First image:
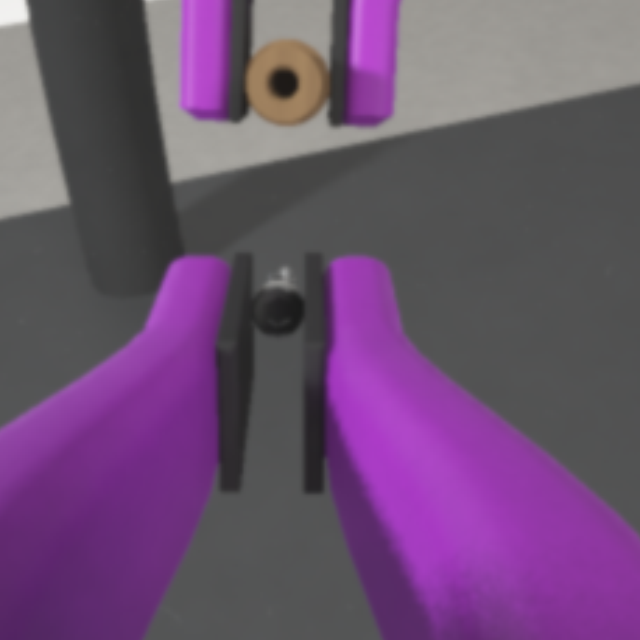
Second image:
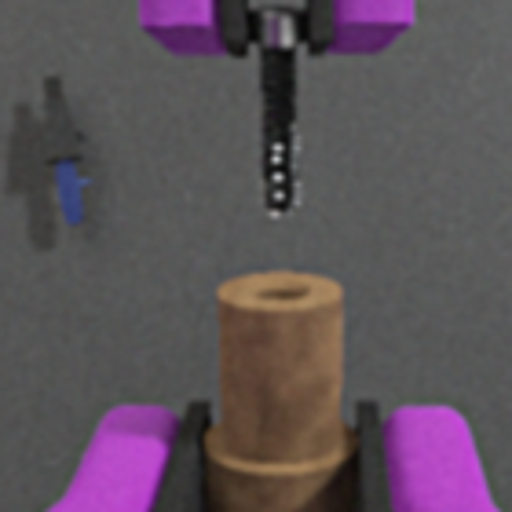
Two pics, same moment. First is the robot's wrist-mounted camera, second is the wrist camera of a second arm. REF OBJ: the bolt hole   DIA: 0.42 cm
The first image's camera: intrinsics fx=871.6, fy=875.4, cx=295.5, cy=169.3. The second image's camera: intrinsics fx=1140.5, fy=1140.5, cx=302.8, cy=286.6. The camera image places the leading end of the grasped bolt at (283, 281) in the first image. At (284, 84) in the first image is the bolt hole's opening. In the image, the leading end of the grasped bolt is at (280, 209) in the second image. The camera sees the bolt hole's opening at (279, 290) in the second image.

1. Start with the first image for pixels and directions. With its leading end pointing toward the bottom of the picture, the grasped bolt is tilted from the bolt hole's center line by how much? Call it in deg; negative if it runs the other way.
4
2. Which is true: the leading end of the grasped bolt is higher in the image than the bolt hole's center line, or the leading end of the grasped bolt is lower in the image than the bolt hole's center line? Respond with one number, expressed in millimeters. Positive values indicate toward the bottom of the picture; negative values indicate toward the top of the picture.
27.0
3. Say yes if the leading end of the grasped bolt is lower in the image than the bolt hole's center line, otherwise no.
yes
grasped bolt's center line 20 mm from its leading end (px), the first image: (278, 311)
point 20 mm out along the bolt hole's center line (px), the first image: (277, 86)
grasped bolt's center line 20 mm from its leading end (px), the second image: (277, 13)
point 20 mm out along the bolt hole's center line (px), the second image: (277, 39)
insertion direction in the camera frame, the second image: [0.00, 0.95, 0.30]
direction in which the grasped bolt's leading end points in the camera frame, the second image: [0.01, 0.93, 0.36]
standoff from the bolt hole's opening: 0.3 mm
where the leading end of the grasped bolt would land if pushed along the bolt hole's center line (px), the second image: (280, 212)
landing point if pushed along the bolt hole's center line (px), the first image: (283, 280)
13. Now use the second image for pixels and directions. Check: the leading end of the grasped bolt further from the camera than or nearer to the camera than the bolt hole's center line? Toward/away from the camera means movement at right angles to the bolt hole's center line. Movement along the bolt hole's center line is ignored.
further
